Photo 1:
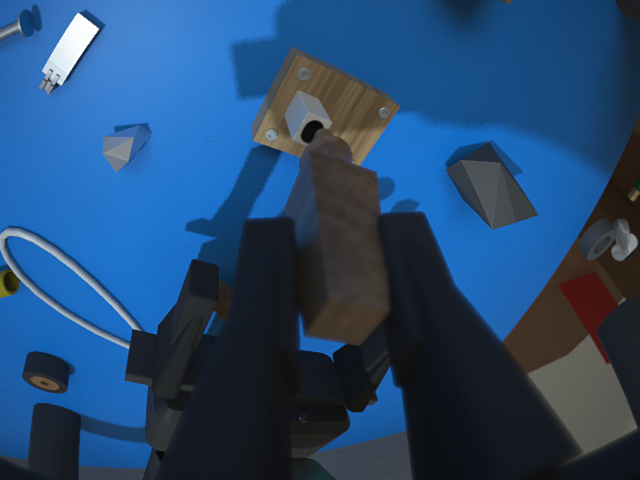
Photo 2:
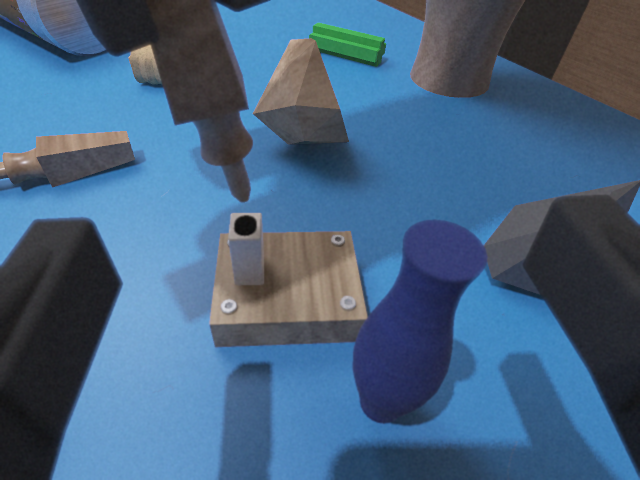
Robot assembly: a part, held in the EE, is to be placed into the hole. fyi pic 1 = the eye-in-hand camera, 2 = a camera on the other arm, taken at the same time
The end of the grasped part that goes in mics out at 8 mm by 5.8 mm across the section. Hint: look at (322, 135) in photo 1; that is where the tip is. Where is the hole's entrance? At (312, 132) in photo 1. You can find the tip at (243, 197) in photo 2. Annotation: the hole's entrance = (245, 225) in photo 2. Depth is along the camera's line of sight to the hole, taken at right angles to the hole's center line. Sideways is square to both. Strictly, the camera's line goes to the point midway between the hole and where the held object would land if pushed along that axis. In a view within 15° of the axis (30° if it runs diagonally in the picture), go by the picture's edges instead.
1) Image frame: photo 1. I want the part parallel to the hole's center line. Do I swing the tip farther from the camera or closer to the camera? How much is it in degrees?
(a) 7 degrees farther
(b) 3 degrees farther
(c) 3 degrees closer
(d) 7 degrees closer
d
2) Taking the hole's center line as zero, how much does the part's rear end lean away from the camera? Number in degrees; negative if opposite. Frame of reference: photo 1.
-7
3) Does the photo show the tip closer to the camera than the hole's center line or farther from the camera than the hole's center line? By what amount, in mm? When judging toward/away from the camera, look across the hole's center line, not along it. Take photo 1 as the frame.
Closer, 2 mm
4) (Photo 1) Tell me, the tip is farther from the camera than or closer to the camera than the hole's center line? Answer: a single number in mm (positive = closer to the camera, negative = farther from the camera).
2
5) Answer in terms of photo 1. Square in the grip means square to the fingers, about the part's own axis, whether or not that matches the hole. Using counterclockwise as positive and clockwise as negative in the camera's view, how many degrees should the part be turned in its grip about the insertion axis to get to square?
+23°
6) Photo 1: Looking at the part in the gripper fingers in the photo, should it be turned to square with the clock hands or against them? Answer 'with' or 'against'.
against
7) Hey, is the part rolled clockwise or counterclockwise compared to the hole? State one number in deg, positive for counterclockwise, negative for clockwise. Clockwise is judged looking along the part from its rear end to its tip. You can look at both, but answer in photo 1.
7
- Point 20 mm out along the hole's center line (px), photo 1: (325, 163)
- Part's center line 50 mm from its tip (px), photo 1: (336, 246)
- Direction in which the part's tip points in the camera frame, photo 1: [-0.05, -0.66, 0.75]
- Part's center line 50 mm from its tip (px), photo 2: (181, 9)
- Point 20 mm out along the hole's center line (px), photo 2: (240, 170)
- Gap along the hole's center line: 8 mm
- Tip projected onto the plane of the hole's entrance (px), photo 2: (245, 218)
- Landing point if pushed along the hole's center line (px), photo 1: (316, 124)
